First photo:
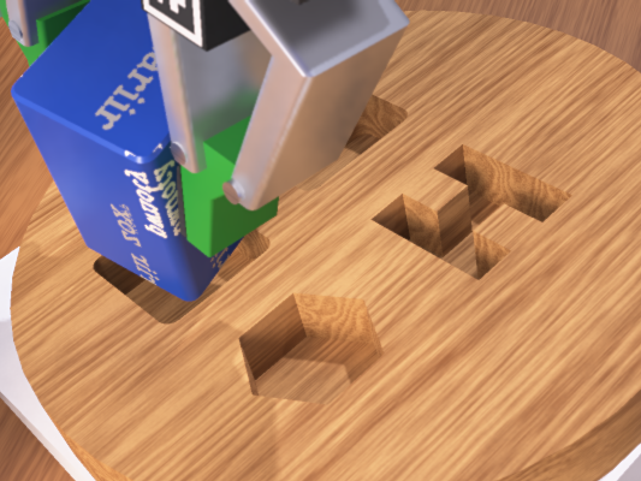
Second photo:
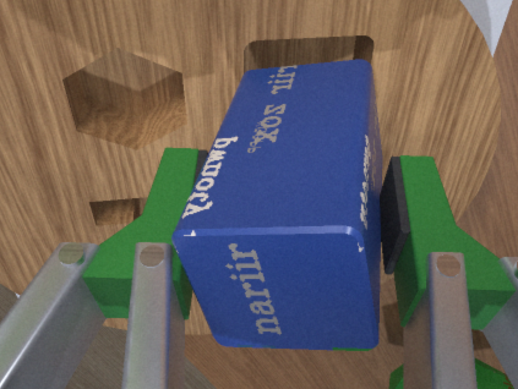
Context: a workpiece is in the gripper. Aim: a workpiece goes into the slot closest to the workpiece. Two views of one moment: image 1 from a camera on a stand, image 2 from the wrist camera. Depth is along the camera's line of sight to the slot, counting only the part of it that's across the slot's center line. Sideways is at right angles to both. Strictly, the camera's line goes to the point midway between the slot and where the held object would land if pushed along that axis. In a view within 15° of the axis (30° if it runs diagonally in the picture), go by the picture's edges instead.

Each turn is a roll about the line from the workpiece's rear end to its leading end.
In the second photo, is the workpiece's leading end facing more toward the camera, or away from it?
Away
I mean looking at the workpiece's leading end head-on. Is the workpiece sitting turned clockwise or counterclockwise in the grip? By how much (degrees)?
13° clockwise
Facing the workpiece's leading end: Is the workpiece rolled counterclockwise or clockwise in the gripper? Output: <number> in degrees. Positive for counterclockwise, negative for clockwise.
-13
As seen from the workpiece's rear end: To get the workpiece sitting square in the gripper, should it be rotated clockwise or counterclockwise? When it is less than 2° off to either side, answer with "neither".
Clockwise
